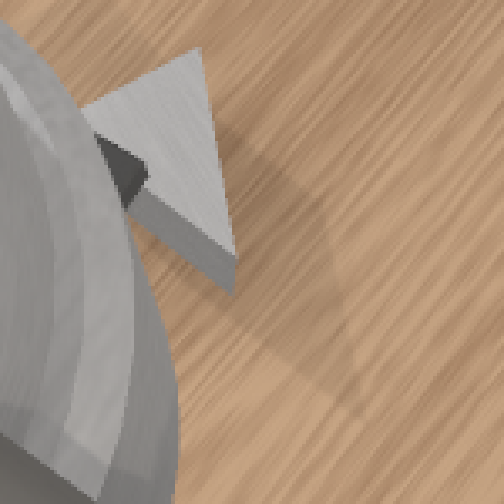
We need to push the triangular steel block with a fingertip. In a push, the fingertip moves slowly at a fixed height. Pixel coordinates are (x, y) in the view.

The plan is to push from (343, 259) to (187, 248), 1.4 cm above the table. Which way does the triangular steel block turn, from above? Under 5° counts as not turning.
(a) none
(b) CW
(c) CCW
b
